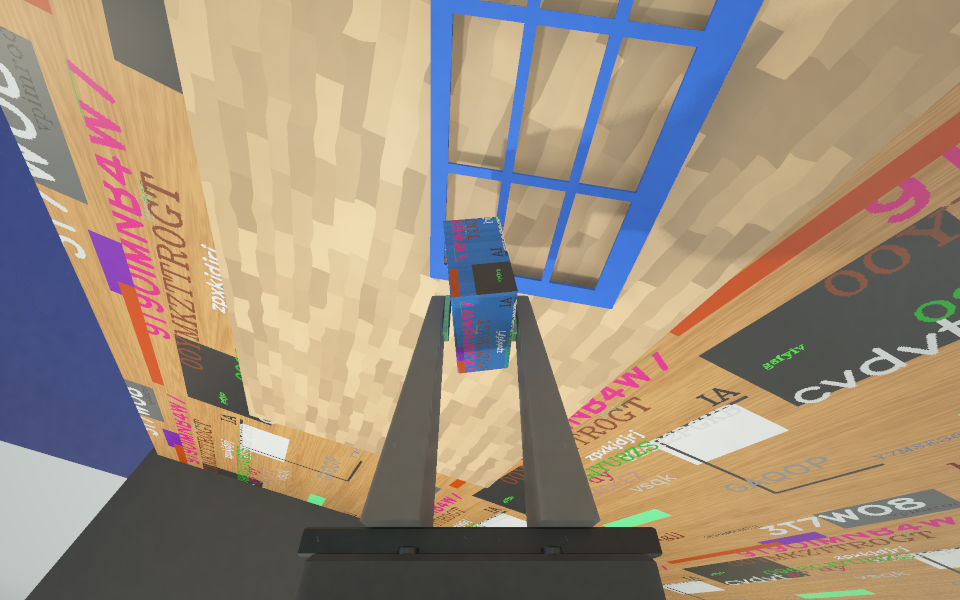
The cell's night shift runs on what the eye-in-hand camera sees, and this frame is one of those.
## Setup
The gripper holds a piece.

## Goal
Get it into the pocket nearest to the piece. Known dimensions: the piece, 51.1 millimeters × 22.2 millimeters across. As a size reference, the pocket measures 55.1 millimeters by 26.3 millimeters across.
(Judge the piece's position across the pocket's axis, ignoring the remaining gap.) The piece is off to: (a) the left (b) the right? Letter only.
b
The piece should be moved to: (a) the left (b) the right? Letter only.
a
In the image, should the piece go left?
Yes
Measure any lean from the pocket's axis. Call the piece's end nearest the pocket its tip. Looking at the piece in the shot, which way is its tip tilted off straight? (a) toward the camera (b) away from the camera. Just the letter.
a
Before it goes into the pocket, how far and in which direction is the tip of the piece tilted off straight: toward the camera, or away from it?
4° toward the camera
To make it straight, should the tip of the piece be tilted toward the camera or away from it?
The tip should be tilted 4° away from the camera.
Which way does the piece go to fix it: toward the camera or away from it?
Away from the camera, 3 mm.
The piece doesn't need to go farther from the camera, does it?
Yes, it does.
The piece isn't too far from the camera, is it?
No, it isn't.
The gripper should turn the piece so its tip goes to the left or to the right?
So the tip goes to the right.
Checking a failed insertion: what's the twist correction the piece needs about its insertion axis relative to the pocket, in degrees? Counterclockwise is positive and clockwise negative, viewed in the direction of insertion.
-5°
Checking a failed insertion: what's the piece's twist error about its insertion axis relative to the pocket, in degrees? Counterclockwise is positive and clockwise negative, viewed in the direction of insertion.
5°
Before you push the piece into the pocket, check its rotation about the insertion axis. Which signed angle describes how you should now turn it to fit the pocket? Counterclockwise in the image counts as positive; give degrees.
-5°
